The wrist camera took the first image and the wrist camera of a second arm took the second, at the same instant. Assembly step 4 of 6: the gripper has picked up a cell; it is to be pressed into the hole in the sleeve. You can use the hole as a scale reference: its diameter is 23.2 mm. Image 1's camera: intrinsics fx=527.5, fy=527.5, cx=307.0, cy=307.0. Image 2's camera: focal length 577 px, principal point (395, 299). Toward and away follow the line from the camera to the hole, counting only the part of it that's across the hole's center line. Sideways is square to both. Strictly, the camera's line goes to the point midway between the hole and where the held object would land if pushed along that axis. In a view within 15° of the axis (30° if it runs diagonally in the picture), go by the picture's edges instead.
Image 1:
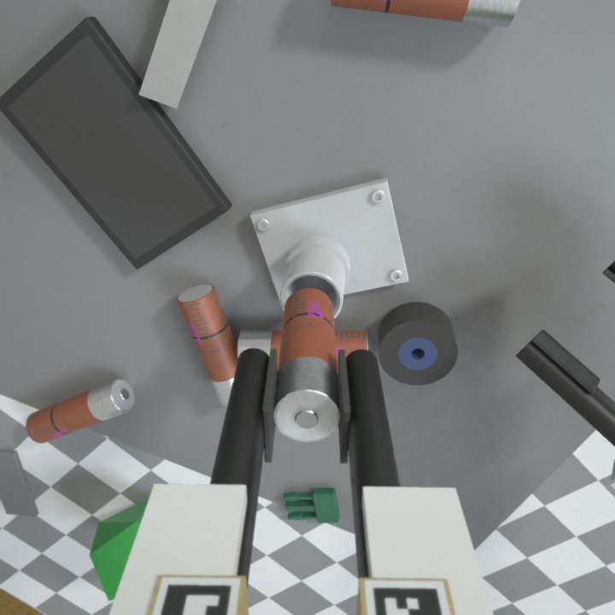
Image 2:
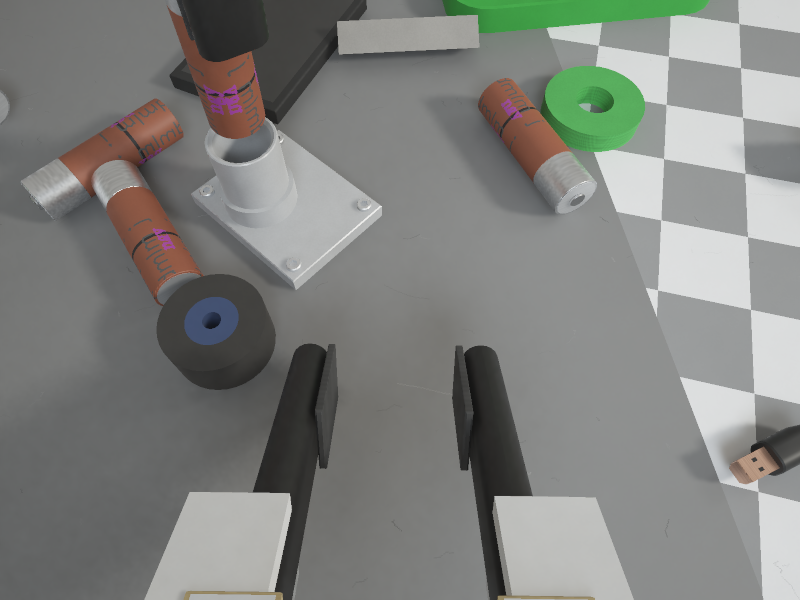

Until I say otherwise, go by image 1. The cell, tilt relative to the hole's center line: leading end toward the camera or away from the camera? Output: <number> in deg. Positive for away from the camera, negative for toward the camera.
+1
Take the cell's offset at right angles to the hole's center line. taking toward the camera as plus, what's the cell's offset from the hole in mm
+1.1 mm
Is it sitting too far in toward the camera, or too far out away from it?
Too far in toward the camera
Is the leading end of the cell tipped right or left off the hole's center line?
left
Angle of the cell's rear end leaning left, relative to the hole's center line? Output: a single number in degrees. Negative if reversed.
-5
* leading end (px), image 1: (308, 309)
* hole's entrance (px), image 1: (311, 300)
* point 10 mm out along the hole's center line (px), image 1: (308, 311)
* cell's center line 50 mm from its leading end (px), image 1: (307, 379)
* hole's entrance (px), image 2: (240, 137)
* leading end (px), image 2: (237, 117)
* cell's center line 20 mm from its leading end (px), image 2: (225, 76)
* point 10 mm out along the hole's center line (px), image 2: (234, 118)
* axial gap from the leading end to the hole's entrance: 10.2 mm
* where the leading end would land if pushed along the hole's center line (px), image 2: (243, 137)
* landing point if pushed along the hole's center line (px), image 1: (311, 298)
